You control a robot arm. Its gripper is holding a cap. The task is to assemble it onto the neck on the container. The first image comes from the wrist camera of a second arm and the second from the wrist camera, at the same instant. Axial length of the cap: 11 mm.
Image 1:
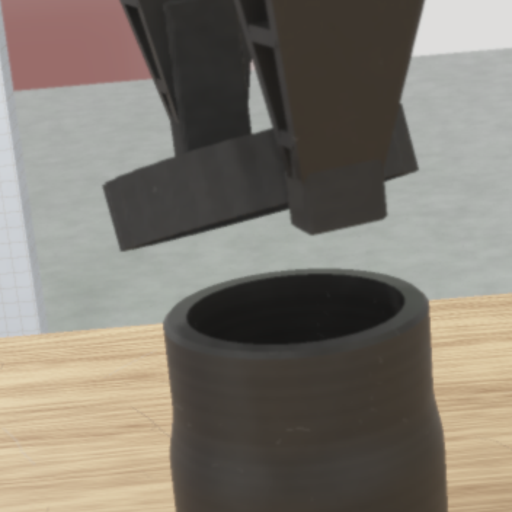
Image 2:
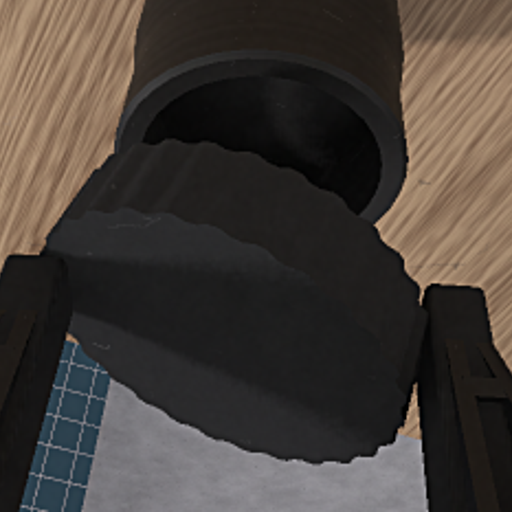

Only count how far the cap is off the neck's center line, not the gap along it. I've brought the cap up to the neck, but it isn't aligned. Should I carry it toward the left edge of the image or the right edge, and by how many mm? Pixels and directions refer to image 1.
The right edge, 2.9 mm
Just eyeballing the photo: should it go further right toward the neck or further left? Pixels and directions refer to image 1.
It should go further right.
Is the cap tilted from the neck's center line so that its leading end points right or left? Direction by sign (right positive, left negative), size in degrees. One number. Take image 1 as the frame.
10.3
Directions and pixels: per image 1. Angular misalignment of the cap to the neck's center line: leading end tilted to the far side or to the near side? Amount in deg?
near side, 15.9 deg
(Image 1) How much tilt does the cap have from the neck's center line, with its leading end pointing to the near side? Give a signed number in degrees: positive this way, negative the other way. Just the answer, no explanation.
15.9
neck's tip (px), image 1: (295, 306)
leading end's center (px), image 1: (269, 211)
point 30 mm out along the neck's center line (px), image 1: (280, 131)
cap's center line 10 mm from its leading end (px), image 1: (253, 152)
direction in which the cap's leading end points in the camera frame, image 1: [0.26, 0.96, 0.09]
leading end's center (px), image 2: (246, 274)
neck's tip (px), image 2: (260, 168)
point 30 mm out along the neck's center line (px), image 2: (246, 352)
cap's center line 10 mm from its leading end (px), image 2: (215, 339)
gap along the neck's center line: 16.9 mm
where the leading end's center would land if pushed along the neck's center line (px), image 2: (254, 181)
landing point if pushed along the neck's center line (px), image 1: (278, 308)
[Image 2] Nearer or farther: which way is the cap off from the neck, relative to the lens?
Farther
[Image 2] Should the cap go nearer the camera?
Yes
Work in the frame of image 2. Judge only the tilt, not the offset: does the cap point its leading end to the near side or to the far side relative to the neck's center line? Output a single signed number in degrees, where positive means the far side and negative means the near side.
-4.2
